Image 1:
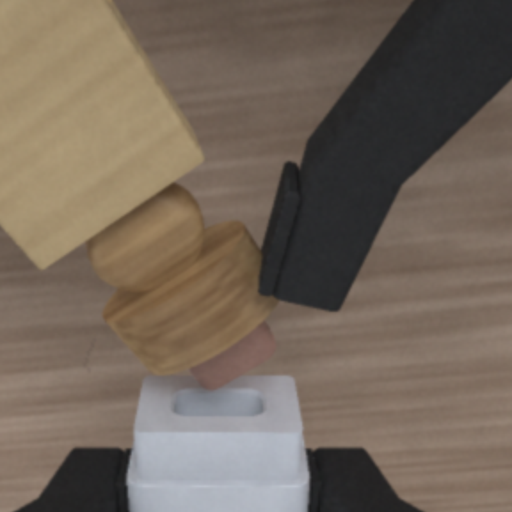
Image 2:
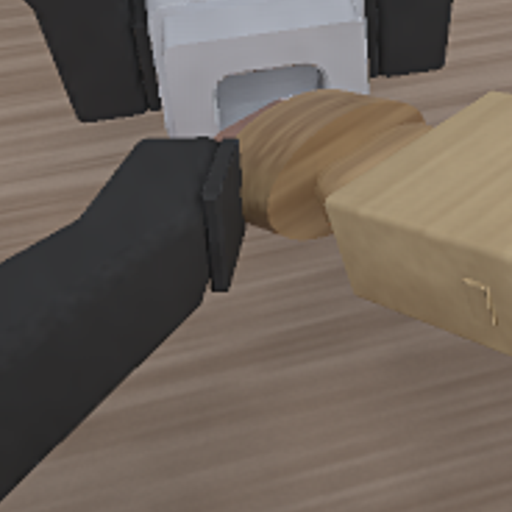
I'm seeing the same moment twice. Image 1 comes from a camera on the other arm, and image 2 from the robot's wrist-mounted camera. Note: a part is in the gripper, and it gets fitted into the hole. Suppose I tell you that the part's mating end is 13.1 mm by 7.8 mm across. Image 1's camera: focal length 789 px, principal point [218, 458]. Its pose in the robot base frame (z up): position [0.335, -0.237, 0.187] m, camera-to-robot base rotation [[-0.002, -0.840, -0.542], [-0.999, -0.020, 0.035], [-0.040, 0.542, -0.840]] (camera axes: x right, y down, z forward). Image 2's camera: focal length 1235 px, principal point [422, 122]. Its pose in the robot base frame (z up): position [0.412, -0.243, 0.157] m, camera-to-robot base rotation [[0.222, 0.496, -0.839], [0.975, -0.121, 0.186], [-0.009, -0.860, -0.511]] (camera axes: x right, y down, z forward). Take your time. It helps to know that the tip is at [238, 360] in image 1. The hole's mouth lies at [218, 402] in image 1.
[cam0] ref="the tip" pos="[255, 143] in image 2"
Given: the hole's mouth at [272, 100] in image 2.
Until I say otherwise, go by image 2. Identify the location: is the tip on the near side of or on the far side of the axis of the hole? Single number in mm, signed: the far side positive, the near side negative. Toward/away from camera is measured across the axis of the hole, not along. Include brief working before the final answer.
Image 2: tip at [255, 143], hole at [272, 100]
Image 1: tip at [238, 360], hole at [218, 402]
Let g be the gap along the axis, d the offset away from image 2's camera, and s the offset to the right in image 2
s ≈ -3.1 mm
In image 2 it looks 4.6 mm out along the axis: 0.52 g + 0.85 d + 0.02 s = 4.6
In image 1 it looks 6.3 mm out along the axis: 0.89 g + 0.45 d - 0.03 s = 6.3
Solving: g = 6.1 mm, d = 1.8 mm
So: 1.8

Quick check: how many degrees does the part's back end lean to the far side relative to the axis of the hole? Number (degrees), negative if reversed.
-14

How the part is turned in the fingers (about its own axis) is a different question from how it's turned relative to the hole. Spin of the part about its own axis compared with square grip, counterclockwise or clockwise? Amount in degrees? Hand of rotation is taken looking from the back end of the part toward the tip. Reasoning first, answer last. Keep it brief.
Across its tip, its midline runs from [246, 116] to [265, 169]
Square in the fingers, that would run from [254, 113] to [257, 172]
So it's rolled about 18° counterclockwise
So: counterclockwise, 18°

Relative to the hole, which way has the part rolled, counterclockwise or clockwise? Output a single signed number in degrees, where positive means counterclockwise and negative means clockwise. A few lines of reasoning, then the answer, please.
Across its tip, its midline runs from [246, 116] to [265, 169]
Matched to the hole, that would run from [249, 114] to [262, 171]
So it's rolled about 7° counterclockwise
So: 7

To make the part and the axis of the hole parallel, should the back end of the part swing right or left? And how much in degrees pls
left, 31°
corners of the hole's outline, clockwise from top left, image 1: [175, 390], [261, 390], [264, 414], [172, 414]
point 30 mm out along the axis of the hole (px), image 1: [218, 201]
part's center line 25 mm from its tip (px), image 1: [144, 235]
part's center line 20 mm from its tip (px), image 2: [359, 171]
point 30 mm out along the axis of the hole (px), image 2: [306, 245]
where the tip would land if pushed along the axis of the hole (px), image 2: [250, 117]
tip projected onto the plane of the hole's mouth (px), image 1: [237, 396]

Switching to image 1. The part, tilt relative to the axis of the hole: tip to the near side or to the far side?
far side
